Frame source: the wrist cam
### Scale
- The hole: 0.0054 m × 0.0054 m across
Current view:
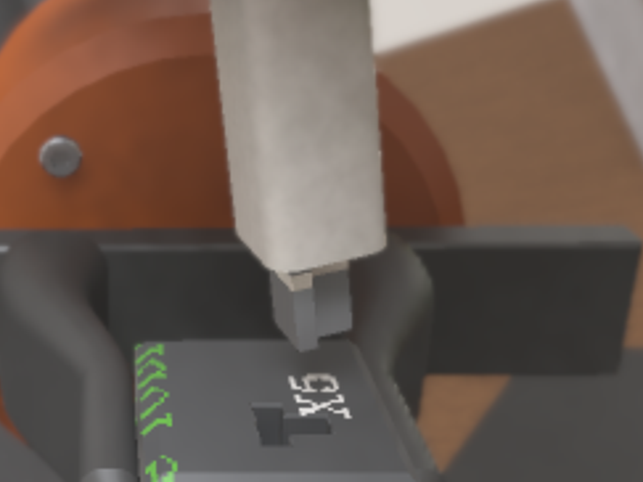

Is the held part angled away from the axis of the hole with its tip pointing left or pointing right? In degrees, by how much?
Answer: Right, 8.3°
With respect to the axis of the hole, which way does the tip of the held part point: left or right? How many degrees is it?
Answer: Right, 8.3°
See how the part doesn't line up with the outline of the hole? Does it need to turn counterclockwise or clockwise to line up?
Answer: clockwise
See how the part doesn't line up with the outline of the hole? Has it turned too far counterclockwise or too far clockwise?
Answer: counterclockwise
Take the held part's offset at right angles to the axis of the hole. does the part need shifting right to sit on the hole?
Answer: no
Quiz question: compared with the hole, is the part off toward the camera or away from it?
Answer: Away from it
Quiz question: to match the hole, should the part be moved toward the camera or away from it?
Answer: Toward it
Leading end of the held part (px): (317, 331)
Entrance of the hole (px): (293, 424)
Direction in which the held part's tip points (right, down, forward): [0.17, 0.92, 0.36]
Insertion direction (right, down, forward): [0.02, 0.93, 0.37]
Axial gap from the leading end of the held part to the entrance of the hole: 7.0 mm
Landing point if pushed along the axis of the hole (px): (310, 412)
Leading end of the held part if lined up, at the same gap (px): (299, 342)
